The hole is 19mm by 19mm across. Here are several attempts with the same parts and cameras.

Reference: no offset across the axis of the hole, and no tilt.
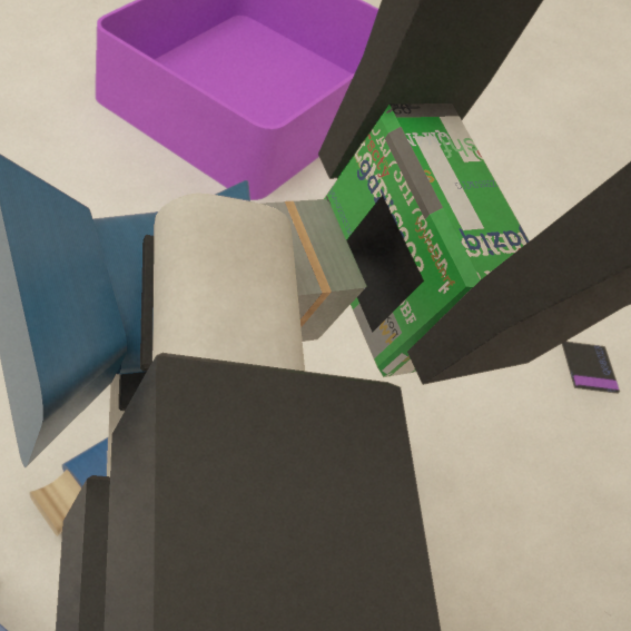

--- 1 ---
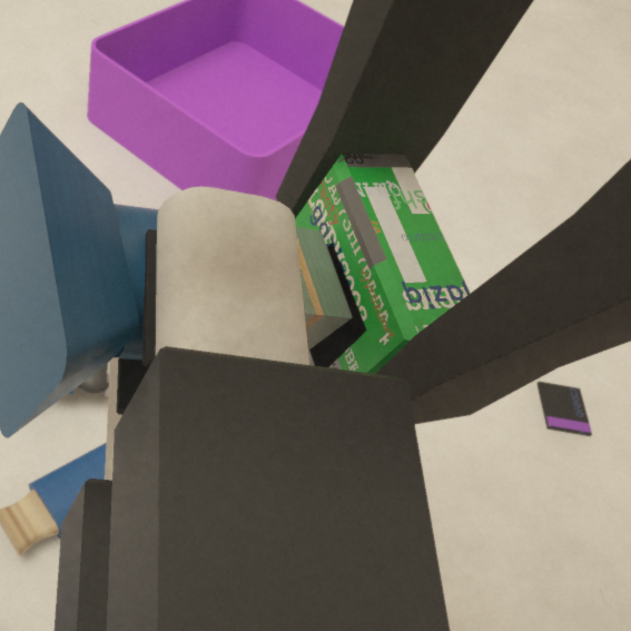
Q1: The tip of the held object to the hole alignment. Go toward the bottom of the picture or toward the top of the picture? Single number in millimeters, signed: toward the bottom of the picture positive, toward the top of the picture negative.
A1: +2
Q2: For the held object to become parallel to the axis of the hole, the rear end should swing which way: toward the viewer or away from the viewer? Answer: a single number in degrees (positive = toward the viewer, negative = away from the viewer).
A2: -11
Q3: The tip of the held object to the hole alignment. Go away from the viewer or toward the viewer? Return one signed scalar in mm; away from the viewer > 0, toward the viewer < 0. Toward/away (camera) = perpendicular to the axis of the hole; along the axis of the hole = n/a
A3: -1
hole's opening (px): [325, 310]

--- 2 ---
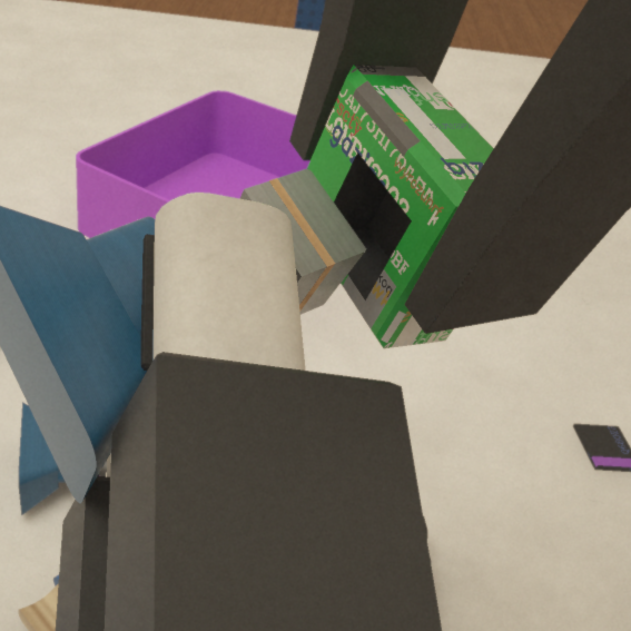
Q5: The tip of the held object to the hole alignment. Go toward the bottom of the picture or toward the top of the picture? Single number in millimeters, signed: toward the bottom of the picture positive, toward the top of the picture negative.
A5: -2
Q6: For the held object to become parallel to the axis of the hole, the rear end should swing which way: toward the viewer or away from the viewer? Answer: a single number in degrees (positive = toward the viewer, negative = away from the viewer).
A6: -2
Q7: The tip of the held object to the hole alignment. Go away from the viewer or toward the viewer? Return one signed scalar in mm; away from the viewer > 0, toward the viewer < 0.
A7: -6
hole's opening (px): [361, 226]

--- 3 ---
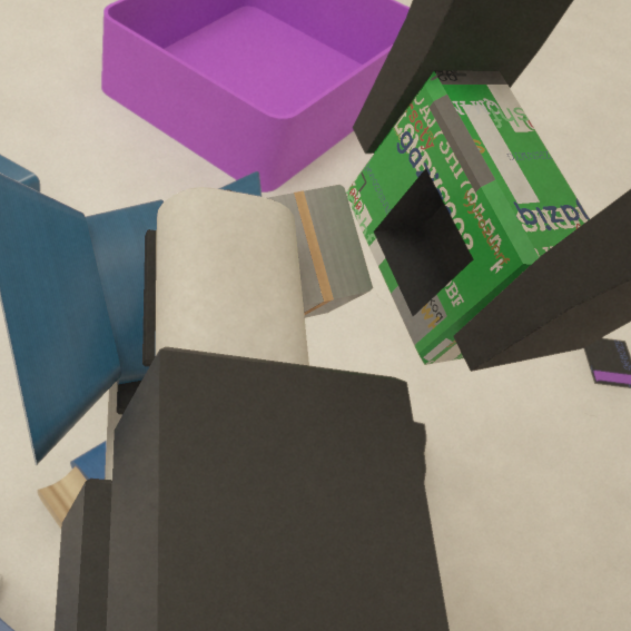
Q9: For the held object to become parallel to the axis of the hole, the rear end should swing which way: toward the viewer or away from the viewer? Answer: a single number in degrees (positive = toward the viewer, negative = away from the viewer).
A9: +9
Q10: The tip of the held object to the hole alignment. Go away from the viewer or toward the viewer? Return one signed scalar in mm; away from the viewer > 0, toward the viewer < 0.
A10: -6
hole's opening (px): [419, 244]

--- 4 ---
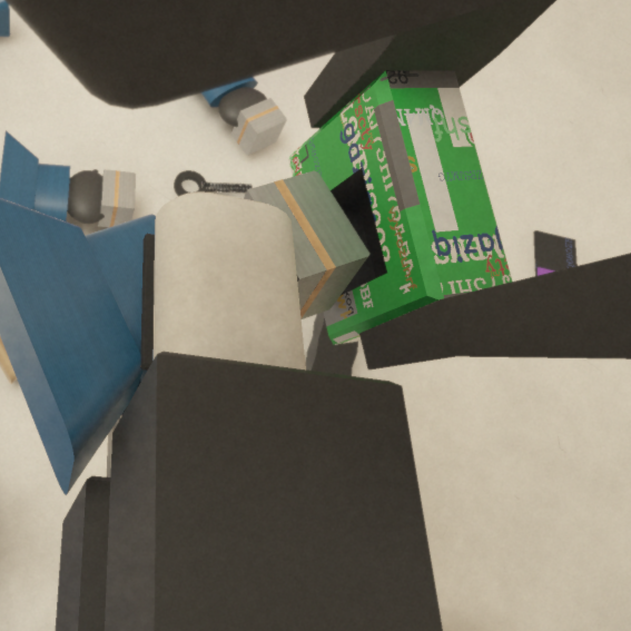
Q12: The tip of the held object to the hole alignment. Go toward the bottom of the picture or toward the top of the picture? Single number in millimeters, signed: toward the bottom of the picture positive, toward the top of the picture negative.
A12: 0
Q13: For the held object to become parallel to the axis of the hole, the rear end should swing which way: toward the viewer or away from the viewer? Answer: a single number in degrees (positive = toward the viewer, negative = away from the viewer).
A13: +1
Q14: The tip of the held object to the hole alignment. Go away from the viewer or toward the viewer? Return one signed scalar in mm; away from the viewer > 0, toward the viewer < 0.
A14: -2
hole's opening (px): [344, 237]

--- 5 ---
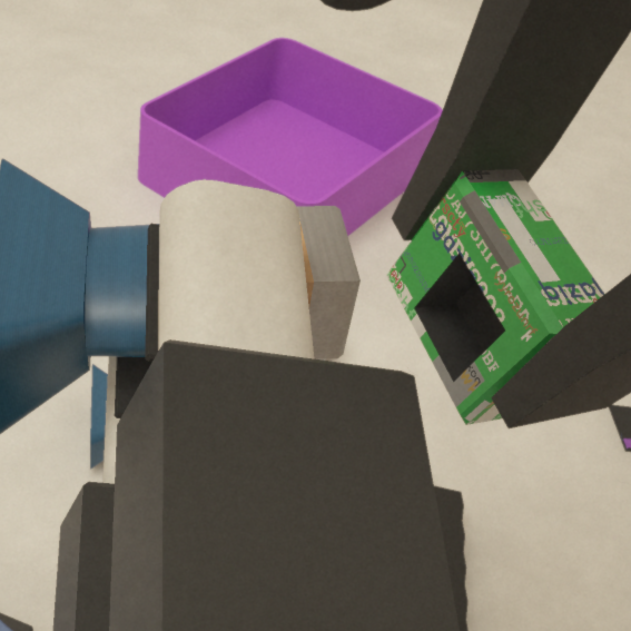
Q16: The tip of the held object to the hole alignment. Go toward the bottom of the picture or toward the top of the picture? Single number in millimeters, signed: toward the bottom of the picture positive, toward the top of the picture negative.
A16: +9
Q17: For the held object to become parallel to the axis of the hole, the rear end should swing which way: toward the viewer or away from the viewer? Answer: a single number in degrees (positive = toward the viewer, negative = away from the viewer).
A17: +19
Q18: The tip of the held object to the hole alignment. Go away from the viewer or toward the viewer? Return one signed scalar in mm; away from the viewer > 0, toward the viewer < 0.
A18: +12
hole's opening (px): [456, 318]
